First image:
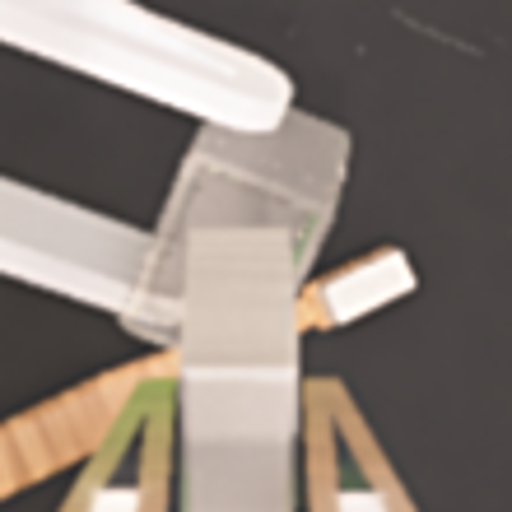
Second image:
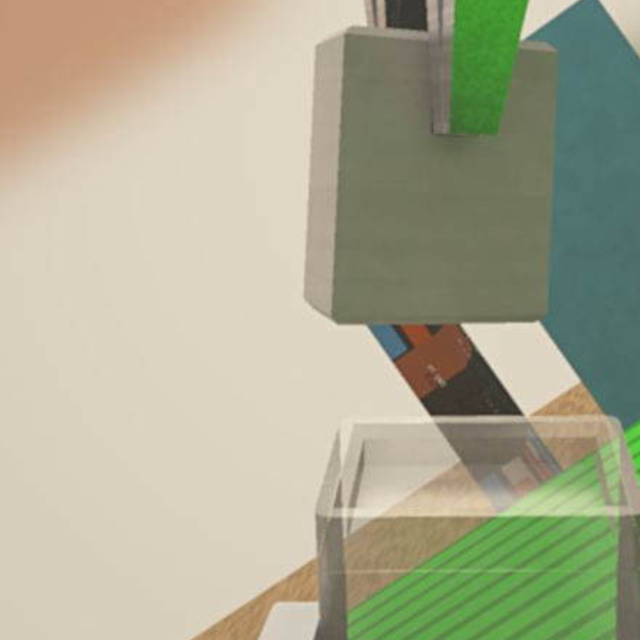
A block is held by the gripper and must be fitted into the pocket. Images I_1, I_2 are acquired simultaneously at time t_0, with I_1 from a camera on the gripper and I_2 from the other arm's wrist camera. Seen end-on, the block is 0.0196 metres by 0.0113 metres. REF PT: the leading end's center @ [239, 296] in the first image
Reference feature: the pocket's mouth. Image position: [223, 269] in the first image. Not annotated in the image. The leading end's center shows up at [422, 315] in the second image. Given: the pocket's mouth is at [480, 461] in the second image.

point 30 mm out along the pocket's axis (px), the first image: [172, 407]
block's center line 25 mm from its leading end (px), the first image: [238, 451]
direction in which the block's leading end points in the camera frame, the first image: [0.00, -0.44, 0.90]
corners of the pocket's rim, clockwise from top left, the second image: [363, 428], [595, 426], [614, 499], [346, 501]
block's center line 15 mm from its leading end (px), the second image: [429, 150]
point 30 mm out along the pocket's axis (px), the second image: [476, 134]
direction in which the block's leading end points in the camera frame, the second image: [-0.04, 1.00, -0.02]
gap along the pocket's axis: 13 mm
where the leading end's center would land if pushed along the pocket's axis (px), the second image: [425, 448]
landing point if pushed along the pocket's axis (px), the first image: [256, 244]
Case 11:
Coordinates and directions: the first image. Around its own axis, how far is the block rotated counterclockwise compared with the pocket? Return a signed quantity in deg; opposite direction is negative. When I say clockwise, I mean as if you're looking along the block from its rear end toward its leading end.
21
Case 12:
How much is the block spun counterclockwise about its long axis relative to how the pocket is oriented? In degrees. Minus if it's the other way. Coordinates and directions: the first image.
21
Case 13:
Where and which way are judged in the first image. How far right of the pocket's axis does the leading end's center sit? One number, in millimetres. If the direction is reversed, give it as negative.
3
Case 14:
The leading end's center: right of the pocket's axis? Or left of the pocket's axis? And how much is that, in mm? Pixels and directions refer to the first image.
right, 3 mm
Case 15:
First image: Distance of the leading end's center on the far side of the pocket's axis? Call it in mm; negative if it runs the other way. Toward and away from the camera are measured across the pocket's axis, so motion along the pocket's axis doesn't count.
-5
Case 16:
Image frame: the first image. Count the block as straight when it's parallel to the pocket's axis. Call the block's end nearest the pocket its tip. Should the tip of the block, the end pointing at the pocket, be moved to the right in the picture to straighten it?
Yes
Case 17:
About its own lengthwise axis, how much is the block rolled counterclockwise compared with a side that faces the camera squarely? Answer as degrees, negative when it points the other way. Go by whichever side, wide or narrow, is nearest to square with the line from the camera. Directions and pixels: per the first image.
0
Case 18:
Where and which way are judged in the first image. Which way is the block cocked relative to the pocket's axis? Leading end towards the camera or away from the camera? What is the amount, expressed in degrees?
towards, 4 deg
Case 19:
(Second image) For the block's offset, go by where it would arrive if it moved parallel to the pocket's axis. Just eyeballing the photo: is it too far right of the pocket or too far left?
It's too far left.
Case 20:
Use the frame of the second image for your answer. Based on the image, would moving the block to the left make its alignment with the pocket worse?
Yes
